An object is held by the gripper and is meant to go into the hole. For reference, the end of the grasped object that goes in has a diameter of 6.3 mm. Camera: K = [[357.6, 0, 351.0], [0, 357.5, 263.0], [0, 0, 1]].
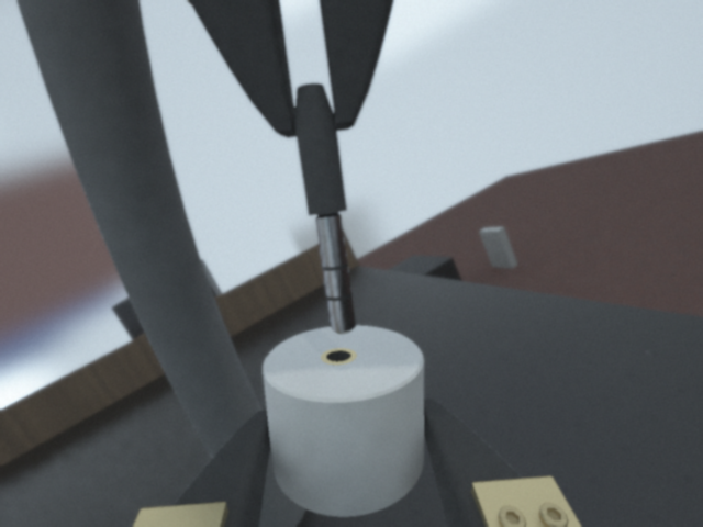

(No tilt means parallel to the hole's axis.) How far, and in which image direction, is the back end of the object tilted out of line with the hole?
5° to the left

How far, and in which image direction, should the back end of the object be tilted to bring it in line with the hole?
5° to the right

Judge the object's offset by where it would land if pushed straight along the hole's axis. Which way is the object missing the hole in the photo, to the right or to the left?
It's missing it to the right.

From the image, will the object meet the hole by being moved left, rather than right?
Yes

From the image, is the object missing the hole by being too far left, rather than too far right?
No

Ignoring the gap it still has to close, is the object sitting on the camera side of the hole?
Yes

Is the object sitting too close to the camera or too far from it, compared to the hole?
Too close
